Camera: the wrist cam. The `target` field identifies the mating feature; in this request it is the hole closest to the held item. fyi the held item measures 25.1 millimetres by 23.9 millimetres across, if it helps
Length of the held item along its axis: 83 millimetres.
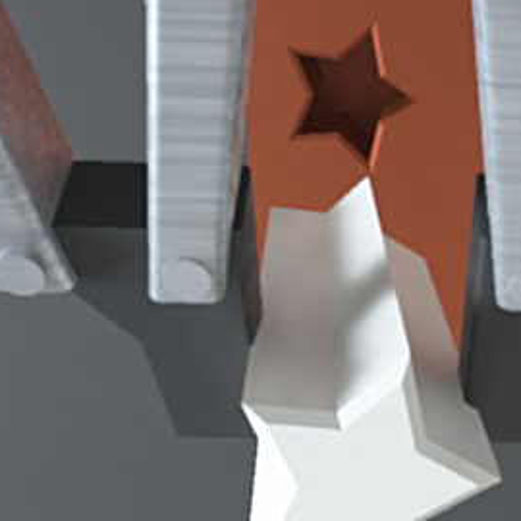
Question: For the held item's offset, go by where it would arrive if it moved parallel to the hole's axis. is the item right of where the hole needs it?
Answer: yes

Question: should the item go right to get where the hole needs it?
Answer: no

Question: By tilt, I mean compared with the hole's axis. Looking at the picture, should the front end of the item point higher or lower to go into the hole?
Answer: higher

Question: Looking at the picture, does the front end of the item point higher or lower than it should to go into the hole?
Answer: lower

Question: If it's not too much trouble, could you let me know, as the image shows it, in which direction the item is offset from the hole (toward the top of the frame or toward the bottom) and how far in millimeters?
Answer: Toward the bottom of the frame, 12.8 mm

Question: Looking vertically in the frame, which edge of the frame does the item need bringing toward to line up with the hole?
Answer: The top edge

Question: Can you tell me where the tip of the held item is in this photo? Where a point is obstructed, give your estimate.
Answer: [340, 255]

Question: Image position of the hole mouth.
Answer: [349, 98]

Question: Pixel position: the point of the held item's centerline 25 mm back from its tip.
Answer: [344, 302]

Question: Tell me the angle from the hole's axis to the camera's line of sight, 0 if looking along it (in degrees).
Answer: 11°

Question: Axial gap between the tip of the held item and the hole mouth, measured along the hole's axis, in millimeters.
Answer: Can't tell exactly from nearly end-on: about 53 to 78 mm. A look from the side would help.

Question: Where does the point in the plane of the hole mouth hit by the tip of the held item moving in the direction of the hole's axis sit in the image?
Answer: [368, 162]
